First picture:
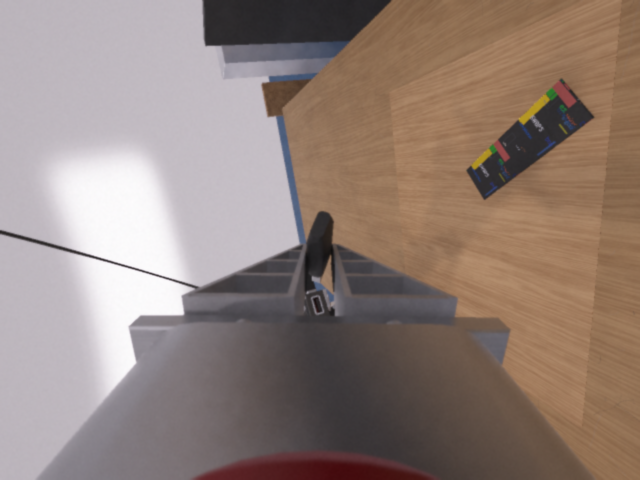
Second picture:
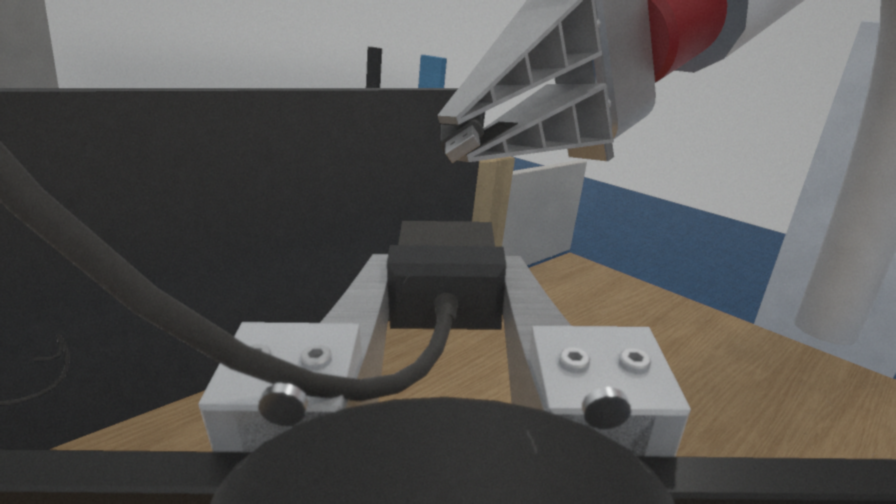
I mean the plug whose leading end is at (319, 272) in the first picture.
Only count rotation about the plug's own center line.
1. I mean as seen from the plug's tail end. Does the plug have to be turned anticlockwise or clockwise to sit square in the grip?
anticlockwise

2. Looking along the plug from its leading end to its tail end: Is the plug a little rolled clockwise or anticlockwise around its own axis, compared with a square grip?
anticlockwise

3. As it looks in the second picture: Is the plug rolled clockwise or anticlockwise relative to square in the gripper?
anticlockwise
